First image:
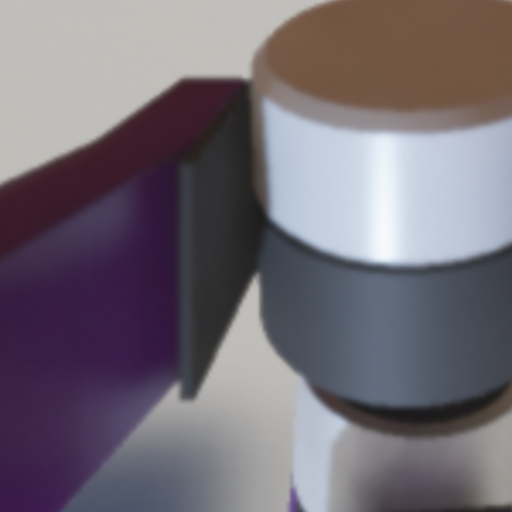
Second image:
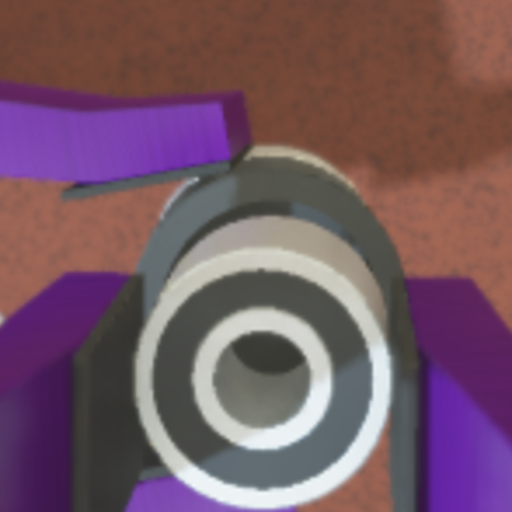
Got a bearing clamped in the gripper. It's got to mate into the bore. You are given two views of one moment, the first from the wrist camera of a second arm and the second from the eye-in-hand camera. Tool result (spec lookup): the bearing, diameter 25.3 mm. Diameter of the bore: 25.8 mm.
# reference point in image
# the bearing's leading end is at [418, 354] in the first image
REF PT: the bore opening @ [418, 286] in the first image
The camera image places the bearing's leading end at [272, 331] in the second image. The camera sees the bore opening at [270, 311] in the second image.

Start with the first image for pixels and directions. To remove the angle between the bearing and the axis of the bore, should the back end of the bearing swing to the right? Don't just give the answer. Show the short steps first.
Leading end at [418, 354]
10 mm back along its center line: [412, 443]
If it were straight, that would be at [418, 435]
The difference has a component of 6.6 px to the left
At about 9.16 px/mm, that's 6.6 / 9.16 = 0.7 mm
Its back end leans asin(0.7 / 10) = 4° that way, so its leading end points to the right
So: yes
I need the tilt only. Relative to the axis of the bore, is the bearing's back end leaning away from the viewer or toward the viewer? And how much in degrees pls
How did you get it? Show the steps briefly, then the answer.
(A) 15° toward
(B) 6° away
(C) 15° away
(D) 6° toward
Leading end at [418, 354]
10 mm back along its center line: [412, 443]
If it were straight, that would be at [418, 435]
The difference has a component of 8.4 px toward the viewer
At about 7.56 px/mm, that's 8.4 / 7.56 = 1.1 mm
Its back end leans asin(1.1 / 10) = 6° that way, so its leading end points away from the viewer
So: D
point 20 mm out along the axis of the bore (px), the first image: [419, 450]
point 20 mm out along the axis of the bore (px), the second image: [275, 366]
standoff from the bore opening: 8.1 mm
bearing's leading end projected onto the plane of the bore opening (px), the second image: [270, 311]
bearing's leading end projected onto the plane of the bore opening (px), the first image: [417, 286]
